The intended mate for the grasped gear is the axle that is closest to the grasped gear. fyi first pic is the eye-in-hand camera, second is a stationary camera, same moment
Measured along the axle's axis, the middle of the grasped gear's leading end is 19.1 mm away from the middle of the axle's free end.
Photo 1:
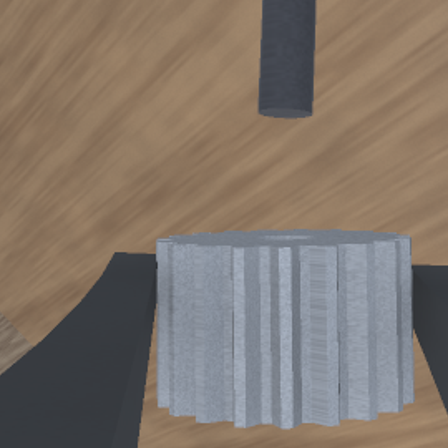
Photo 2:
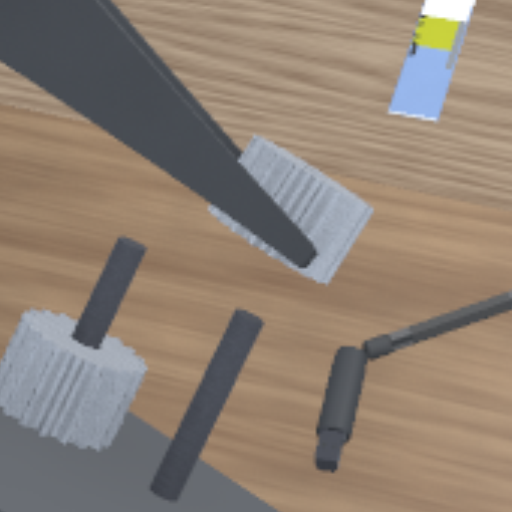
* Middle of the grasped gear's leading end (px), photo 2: [268, 246]
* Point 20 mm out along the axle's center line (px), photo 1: [280, 245]
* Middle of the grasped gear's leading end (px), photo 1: [283, 237]
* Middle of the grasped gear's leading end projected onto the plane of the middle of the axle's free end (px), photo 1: [288, 109]
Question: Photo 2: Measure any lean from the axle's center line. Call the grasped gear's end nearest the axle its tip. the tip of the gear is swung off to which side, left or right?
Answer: left
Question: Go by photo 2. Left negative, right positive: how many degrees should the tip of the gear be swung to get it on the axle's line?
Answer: 6.4°
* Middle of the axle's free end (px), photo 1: [285, 113]
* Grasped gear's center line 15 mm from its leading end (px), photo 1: [285, 341]
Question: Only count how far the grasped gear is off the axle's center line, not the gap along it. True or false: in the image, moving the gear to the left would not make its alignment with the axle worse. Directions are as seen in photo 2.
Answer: False
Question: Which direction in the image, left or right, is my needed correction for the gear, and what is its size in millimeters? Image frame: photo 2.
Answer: Right, 4 mm
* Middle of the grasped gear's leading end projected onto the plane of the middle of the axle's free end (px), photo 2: [236, 310]
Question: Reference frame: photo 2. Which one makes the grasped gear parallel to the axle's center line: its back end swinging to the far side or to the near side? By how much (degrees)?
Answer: 5.4 degrees to the near side
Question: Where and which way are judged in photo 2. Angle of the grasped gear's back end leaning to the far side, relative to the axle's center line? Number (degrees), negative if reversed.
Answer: 5.4
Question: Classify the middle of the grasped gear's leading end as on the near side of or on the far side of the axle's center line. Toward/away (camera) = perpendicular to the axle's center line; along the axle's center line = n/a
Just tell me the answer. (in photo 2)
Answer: Near side
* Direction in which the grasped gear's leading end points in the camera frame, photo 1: [-0.01, -1.00, 0.06]
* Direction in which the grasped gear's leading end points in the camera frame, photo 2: [-0.53, 0.85, 0.00]
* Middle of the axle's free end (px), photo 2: [249, 316]
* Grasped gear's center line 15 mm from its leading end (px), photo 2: [298, 198]
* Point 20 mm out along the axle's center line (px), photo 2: [282, 248]
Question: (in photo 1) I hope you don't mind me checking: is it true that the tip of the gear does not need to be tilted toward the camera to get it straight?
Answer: Yes
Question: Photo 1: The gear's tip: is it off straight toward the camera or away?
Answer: Toward, by 7.8°.
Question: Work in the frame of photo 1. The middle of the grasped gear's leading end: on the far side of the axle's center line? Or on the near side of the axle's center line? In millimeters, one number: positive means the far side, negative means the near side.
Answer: -4
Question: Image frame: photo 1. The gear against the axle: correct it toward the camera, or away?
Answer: away
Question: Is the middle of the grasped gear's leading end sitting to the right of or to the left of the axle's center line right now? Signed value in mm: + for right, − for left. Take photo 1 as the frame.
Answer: 0
